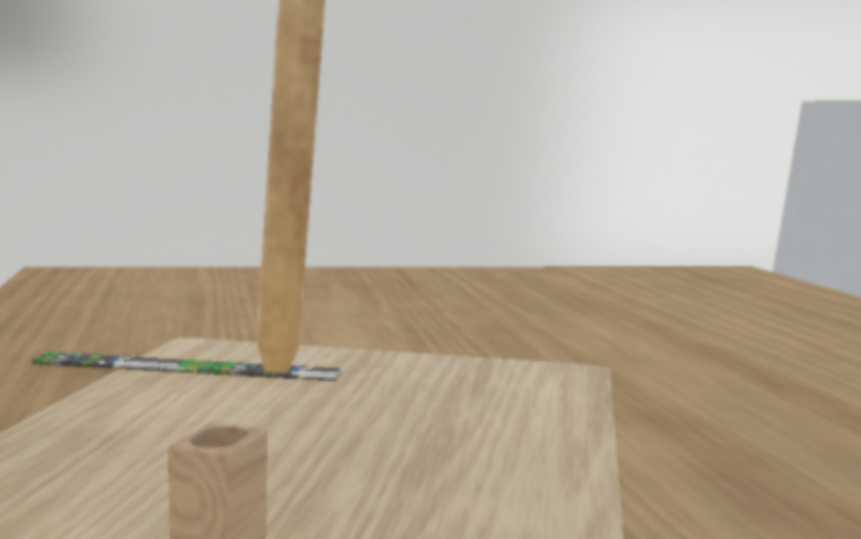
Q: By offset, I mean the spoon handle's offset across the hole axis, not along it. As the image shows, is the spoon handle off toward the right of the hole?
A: Yes
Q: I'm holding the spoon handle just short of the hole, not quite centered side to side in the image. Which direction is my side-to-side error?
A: Rightward.
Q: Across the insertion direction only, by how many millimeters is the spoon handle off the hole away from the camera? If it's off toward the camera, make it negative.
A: -2 mm
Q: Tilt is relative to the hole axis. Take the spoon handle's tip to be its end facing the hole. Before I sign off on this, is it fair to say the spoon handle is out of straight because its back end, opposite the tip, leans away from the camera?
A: Yes
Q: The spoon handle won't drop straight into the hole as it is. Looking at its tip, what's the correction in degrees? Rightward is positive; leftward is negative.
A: +3°
